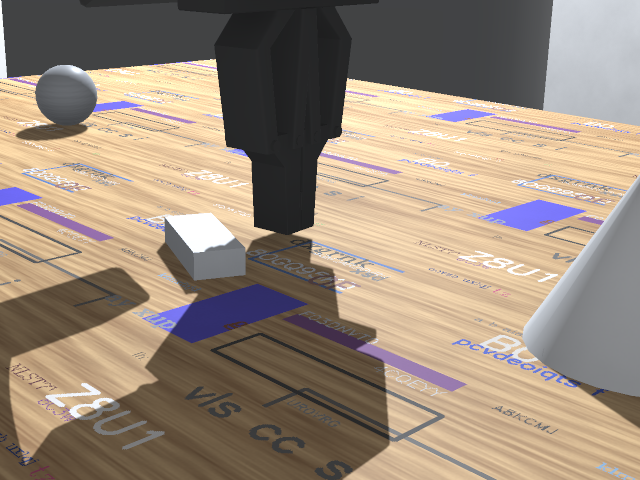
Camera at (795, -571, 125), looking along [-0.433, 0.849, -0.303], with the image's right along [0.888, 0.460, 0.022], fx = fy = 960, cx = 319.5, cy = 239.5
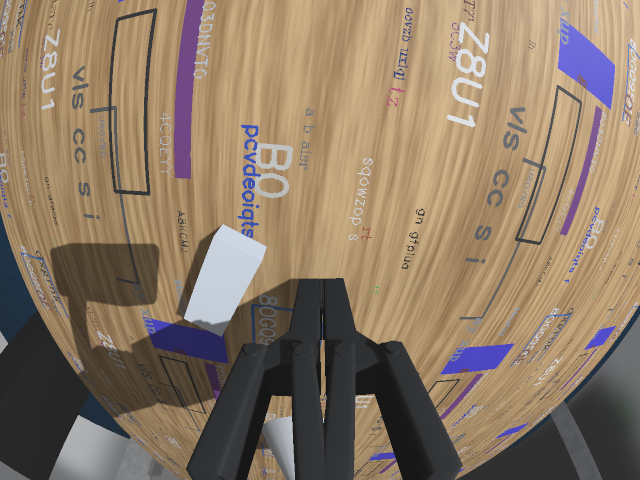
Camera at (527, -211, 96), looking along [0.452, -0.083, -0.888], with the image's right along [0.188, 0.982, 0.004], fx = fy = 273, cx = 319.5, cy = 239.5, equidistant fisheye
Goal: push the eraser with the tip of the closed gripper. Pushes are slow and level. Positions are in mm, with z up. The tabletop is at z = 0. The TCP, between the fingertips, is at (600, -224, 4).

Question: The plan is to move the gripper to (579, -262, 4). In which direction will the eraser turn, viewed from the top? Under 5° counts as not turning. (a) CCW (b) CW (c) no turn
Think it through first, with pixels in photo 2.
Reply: The push goes from (321, 296) to (222, 268).
In photo 2, it goes mostly left.
The center of mass is at (220, 286).
The push's line passes above the center of mass.
Pushing left, above the center of mass, turns it counterclockwise.
Answer: a
